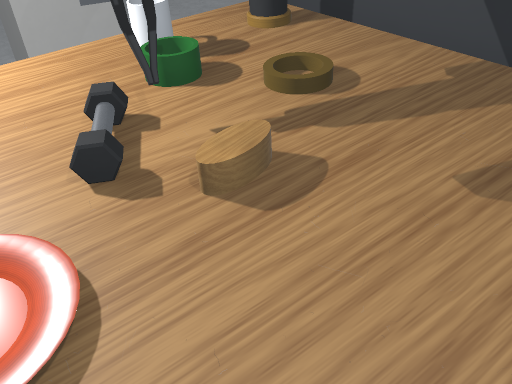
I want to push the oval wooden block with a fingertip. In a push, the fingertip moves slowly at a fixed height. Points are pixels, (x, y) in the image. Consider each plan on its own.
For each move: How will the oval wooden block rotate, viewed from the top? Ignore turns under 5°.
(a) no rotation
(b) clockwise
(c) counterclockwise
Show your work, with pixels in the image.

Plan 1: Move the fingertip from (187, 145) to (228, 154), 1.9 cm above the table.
Center of mass: (236, 155)
The line of the push goes through the center of mass.
That leaves almost no lever to turn it.
Answer: a

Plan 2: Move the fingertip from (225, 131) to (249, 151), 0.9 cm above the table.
Center of mass: (236, 155)
Looking along the push, its line passes 2.4 cm left of the center of mass.
Pushing on the left turns it clockwise.
Answer: b

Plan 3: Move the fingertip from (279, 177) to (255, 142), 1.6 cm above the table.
Center of mass: (236, 155)
Looking along the push, its line passes 3.1 cm right of the center of mass.
Pushing on the right turns it counterclockwise.
Answer: c

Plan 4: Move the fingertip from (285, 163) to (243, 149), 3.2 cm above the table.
Center of mass: (236, 155)
The line of the push goes through the center of mass.
That leaves almost no lever to turn it.
Answer: a
